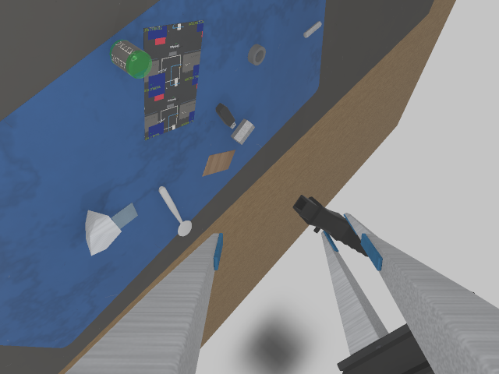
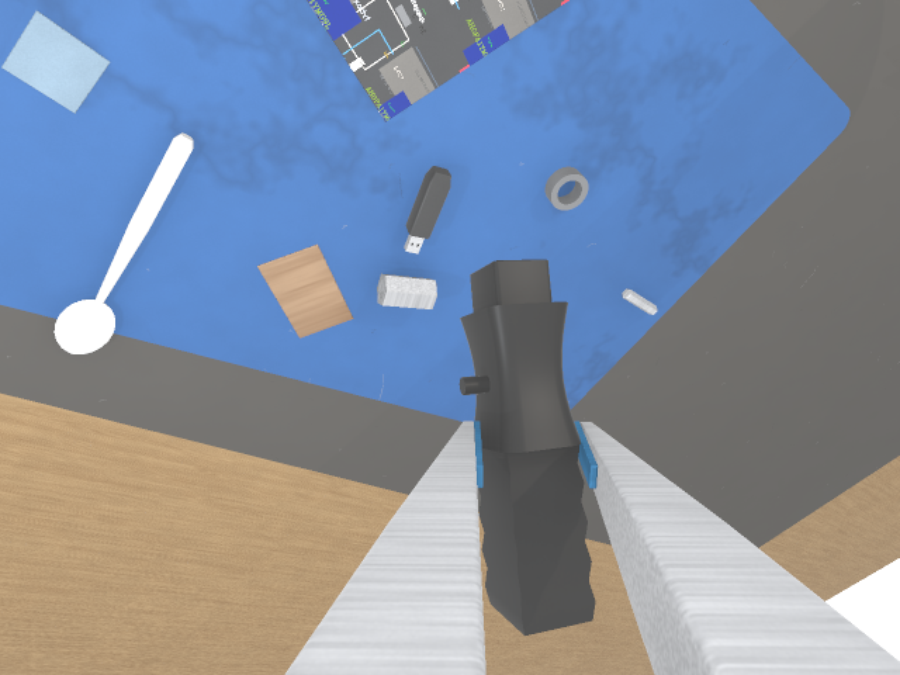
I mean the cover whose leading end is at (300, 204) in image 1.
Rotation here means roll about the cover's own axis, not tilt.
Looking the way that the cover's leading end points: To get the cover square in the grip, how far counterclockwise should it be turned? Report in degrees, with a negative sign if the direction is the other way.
18
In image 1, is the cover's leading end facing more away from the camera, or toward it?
Toward
